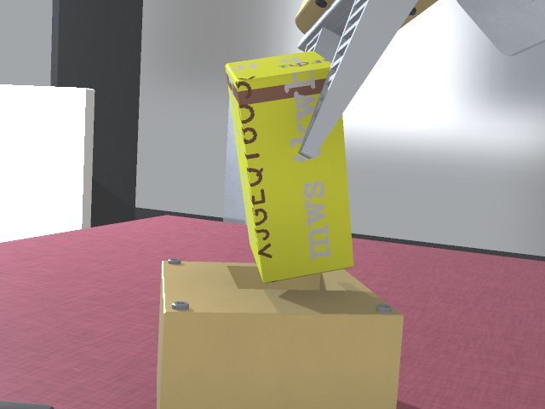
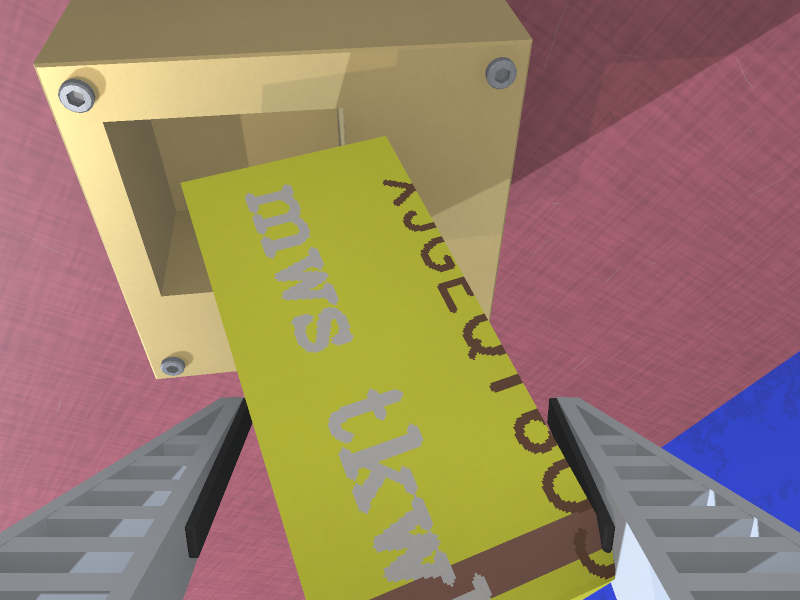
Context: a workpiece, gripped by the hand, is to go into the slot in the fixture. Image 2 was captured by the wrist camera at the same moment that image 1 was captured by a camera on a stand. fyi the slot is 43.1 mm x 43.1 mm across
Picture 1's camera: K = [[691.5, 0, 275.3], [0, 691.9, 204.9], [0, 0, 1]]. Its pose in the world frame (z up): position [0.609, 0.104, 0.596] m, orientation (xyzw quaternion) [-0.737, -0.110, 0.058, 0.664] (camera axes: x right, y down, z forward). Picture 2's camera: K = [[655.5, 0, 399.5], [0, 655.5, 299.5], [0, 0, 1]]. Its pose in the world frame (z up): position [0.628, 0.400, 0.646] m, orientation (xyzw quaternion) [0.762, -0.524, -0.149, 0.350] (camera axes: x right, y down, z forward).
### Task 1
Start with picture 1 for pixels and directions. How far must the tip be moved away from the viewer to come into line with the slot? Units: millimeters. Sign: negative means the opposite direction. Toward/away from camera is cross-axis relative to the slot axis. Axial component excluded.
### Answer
+9.2
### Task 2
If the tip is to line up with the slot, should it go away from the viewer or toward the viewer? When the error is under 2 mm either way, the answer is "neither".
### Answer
Away
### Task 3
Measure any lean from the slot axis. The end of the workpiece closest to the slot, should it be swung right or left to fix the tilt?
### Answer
It should be swung left.
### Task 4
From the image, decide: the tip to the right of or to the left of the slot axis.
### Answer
Right
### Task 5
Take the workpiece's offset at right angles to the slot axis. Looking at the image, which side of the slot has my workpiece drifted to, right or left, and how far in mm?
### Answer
Right, 6.1 mm
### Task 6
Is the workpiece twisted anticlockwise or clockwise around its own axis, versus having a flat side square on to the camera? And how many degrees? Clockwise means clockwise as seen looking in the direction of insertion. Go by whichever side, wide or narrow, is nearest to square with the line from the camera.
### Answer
Anticlockwise, 9.3 degrees
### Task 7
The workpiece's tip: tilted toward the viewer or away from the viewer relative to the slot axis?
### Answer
Away
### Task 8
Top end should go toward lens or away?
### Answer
away
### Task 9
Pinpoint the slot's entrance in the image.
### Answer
(283,277)
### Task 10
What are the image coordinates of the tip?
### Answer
(299,256)
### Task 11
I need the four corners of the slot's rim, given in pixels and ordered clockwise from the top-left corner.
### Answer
(226,265), (321,268), (346,290), (238,288)
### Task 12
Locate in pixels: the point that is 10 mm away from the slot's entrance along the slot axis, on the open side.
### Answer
(284,254)
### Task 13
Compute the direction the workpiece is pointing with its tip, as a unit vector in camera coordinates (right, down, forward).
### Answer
[0.11, 0.92, 0.38]
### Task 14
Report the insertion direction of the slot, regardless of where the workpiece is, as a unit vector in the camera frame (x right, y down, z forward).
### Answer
[-0.06, 0.99, 0.11]
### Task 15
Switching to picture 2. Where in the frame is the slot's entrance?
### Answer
(243,211)
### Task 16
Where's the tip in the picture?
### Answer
(293,224)
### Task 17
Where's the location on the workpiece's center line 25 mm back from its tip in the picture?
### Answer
(336,329)
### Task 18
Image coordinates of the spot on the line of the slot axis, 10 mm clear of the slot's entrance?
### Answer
(242,241)
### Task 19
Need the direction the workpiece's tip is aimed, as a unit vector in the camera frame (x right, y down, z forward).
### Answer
[-0.38, -0.78, 0.50]
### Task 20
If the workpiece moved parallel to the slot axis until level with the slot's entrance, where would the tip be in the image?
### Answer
(292,190)
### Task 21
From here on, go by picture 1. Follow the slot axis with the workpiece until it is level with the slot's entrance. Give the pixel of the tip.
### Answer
(297,283)
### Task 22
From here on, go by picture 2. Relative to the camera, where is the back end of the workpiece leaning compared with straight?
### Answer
Away from the camera
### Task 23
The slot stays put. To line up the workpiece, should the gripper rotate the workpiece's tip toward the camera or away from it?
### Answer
Rotate the tip 10.6° away from the camera.
